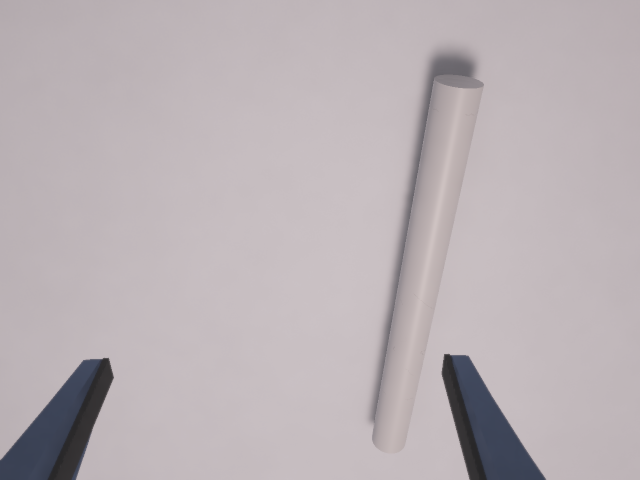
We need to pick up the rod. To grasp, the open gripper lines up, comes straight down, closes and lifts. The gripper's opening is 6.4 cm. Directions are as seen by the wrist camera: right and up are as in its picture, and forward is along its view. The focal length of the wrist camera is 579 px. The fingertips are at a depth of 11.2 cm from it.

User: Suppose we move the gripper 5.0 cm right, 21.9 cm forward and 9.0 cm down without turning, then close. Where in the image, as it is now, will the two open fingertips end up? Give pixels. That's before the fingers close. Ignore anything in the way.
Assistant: (336, 439) and (448, 438)

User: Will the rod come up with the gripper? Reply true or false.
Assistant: false

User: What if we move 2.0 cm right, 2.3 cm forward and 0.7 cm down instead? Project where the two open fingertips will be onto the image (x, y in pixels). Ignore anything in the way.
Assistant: (232, 376) and (507, 373)

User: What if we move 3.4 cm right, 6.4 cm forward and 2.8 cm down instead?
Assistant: (298, 412) and (509, 409)
